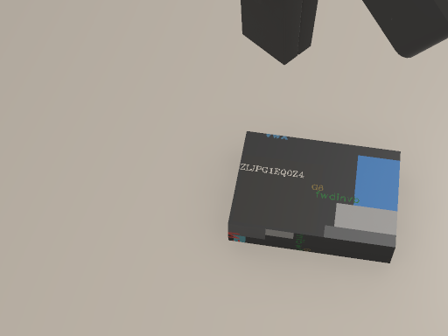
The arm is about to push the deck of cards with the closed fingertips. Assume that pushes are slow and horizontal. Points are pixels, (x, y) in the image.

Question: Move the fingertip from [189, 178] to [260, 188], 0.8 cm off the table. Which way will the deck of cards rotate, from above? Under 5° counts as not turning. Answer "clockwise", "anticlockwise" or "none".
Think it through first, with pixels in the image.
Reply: In the image, it goes mostly right.
The center of mass is at [315, 195].
The push's line passes through the center of mass.
Pushing right, through the center of mass, slides it with almost no turn.
Answer: none
